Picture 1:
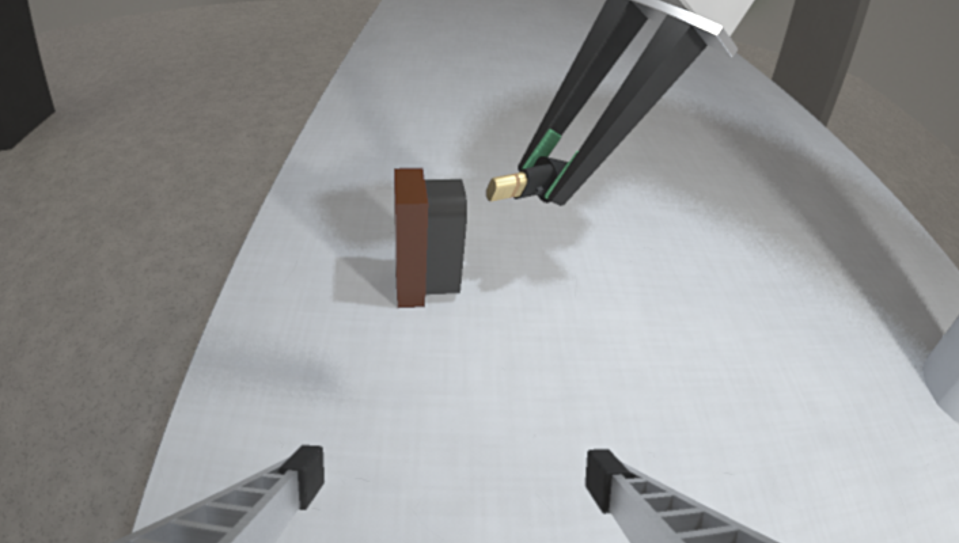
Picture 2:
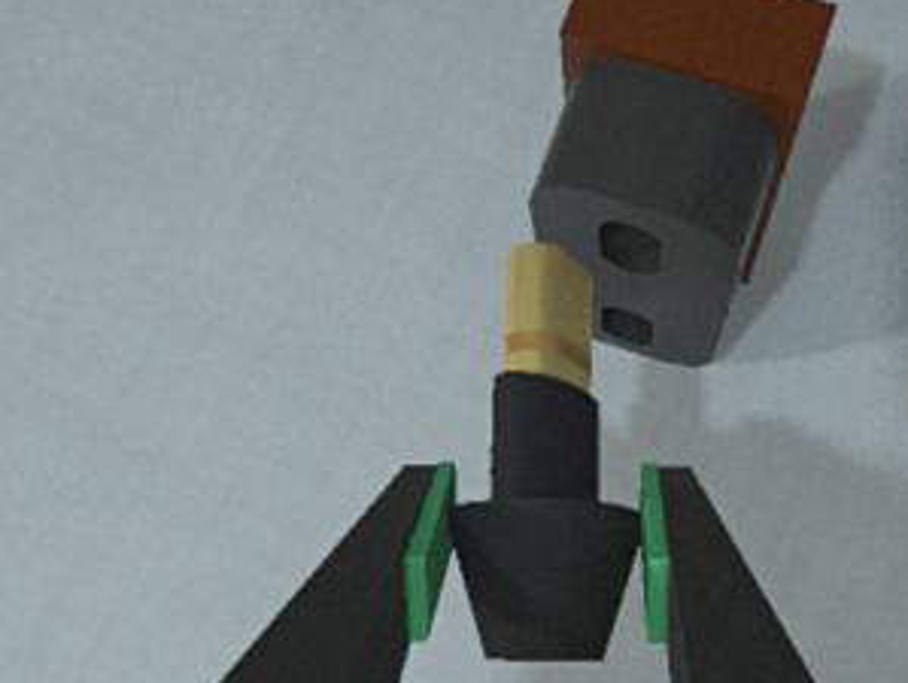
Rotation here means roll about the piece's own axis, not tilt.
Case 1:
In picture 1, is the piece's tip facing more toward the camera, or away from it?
Toward
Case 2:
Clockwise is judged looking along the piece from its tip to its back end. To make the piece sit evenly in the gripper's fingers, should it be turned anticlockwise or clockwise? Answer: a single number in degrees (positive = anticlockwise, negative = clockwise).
22
